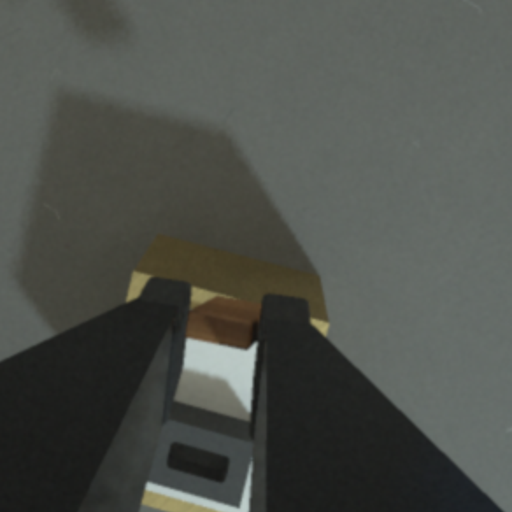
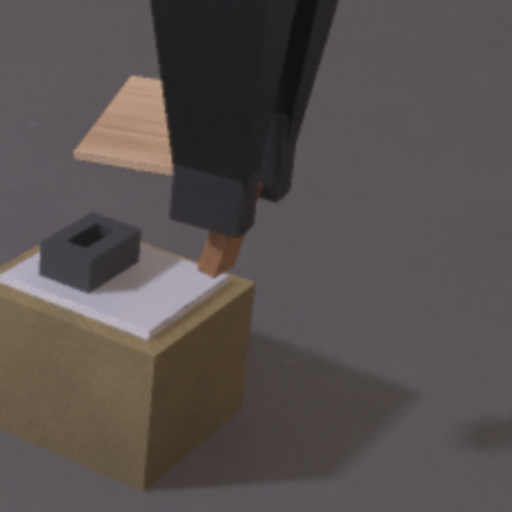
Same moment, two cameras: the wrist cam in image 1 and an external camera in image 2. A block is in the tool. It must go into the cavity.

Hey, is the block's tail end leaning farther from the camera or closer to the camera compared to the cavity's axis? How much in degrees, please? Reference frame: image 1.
9° closer

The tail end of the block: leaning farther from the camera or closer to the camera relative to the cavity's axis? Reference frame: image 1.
Closer

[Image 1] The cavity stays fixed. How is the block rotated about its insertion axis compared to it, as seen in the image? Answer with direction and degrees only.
counterclockwise 7 degrees

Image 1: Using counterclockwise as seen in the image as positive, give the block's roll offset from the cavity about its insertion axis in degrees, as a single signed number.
7

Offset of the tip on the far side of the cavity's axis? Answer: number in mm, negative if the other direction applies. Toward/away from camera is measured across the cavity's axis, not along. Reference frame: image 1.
-40

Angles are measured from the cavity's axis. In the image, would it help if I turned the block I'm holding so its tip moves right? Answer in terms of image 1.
No
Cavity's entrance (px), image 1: (198, 462)
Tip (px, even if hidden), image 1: (242, 312)
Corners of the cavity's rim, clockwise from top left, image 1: (171, 440), (231, 457), (224, 484), (164, 467)
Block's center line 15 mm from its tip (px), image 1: (228, 322)
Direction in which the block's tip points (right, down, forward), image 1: [0.25, 0.17, 0.95]
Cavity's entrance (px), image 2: (91, 235)
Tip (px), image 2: (215, 268)
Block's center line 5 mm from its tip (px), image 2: (221, 251)
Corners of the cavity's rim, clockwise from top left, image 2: (65, 240), (96, 222), (117, 229), (86, 248)
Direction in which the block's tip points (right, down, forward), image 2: [-0.29, 0.91, 0.29]
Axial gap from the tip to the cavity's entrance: 4 mm
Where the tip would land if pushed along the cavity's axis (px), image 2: (213, 282)
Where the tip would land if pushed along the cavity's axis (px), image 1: (242, 306)
